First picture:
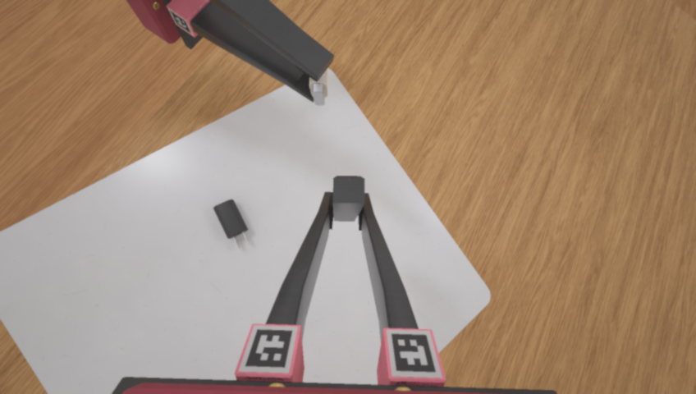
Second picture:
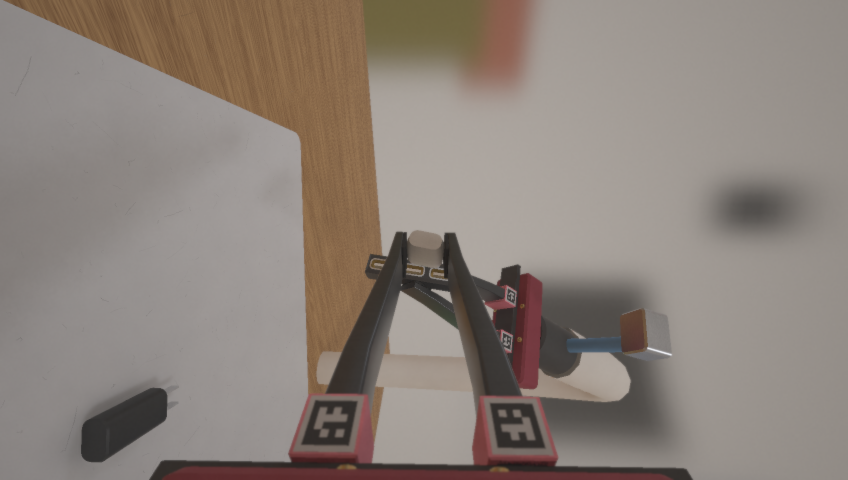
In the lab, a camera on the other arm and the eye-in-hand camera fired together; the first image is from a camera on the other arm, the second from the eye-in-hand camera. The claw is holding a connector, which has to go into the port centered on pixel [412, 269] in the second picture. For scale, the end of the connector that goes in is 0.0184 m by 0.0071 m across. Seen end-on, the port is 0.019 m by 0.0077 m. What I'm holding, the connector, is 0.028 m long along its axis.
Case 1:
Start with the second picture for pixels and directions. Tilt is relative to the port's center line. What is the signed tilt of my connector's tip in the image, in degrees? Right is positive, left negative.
-3°

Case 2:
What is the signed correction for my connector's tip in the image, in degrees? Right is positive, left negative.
3°

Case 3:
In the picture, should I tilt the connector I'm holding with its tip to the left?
No

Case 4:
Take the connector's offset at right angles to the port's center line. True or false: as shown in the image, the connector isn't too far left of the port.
True

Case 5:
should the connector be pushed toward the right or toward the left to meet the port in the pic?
toward the left

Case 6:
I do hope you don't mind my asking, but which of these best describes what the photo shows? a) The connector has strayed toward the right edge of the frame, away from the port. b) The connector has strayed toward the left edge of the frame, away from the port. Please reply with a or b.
a

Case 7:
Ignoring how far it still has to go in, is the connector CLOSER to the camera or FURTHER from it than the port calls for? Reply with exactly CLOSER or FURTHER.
CLOSER

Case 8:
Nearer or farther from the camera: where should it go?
farther

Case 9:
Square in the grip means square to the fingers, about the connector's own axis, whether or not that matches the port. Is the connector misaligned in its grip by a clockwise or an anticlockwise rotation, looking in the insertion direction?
Clockwise

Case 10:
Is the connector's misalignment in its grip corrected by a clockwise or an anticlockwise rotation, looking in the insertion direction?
Anticlockwise

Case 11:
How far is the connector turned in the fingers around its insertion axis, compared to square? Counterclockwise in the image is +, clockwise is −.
-12°
